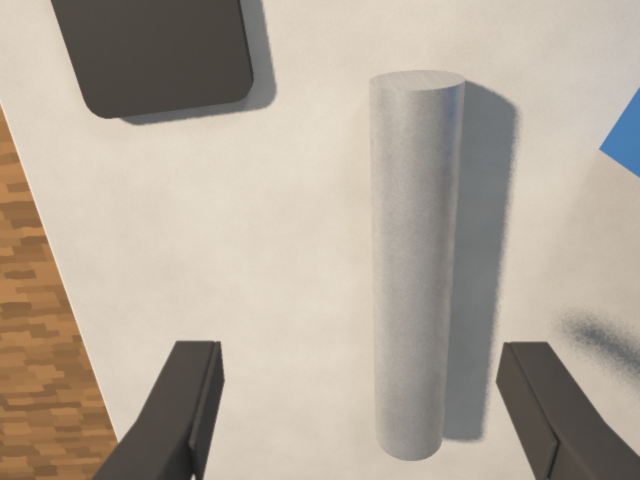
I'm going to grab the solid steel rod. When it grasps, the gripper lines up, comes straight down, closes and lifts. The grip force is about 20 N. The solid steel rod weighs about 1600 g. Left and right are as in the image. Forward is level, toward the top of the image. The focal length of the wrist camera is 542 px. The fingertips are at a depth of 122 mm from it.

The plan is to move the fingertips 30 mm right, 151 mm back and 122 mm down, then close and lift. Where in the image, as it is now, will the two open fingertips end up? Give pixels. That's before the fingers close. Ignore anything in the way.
(334, 426) and (446, 426)

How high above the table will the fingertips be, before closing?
16 mm

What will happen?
It swings in the fingers, since they grip too far from its center of mass.

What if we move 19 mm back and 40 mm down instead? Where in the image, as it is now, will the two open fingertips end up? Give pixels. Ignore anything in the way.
(248, 322) and (451, 323)

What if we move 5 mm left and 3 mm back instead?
(202, 371) and (475, 372)

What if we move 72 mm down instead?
(255, 221) and (437, 222)
